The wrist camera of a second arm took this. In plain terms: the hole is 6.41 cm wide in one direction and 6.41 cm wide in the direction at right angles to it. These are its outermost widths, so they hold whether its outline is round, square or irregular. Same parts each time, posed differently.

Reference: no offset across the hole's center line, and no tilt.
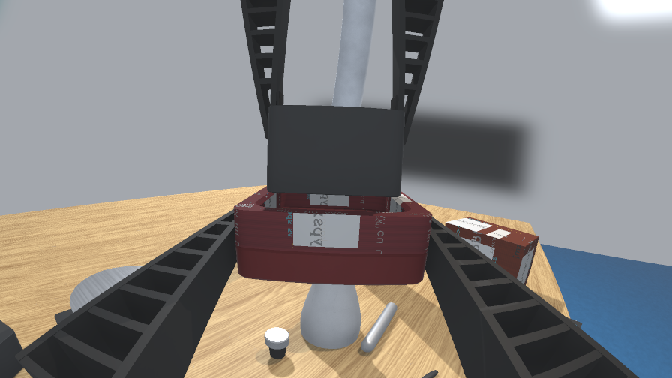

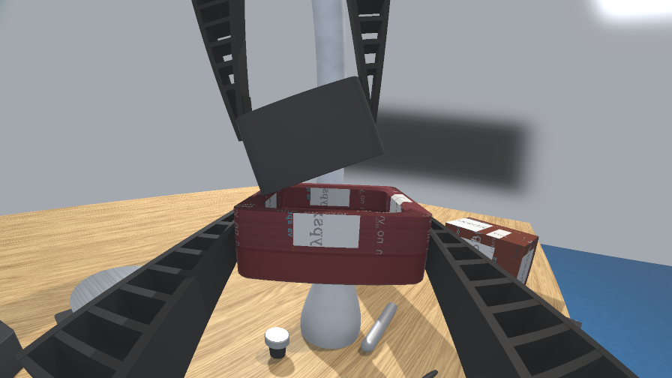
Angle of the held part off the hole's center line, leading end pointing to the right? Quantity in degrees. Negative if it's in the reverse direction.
21
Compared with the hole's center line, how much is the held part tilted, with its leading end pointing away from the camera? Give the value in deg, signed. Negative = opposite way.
-1
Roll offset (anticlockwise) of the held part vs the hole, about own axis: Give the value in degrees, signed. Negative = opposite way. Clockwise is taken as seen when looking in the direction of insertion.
4
